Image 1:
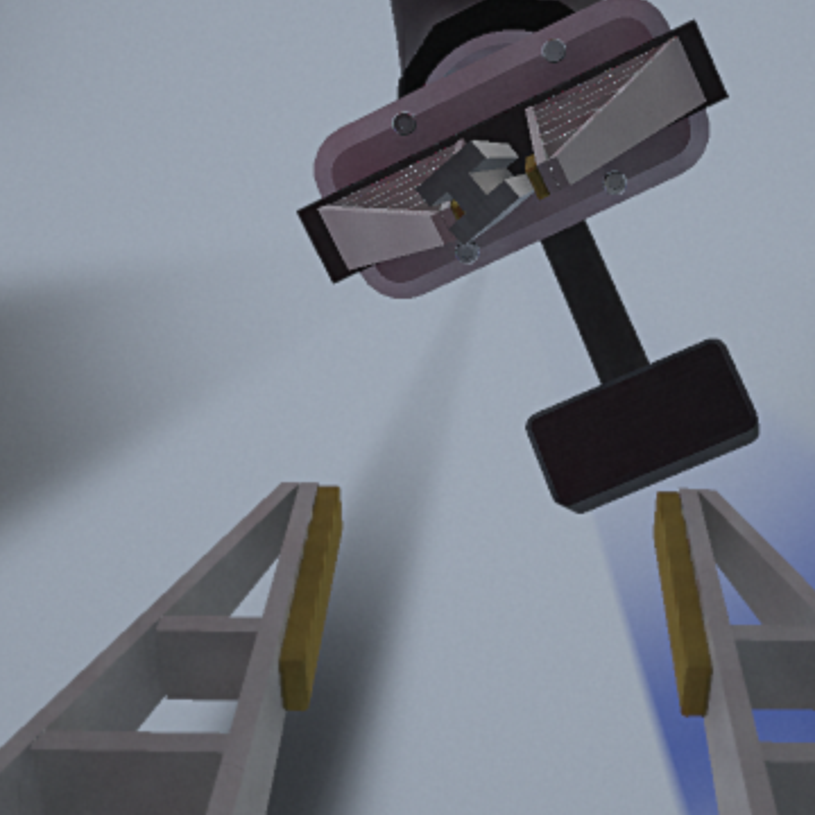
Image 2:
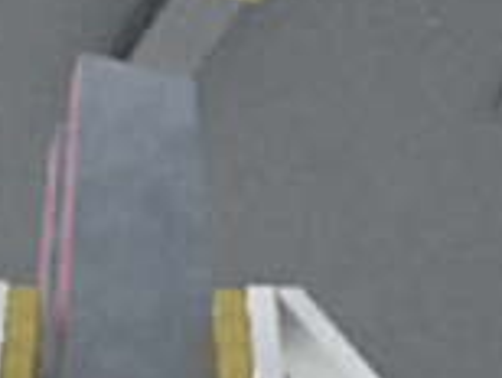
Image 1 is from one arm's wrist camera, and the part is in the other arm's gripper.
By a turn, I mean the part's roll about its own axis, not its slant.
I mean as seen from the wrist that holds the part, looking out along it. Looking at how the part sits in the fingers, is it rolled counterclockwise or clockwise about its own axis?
Clockwise

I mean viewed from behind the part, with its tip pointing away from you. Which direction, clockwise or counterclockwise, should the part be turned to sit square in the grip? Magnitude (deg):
Counterclockwise, 15 deg

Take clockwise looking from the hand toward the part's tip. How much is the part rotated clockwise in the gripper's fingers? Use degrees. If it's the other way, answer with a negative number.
15
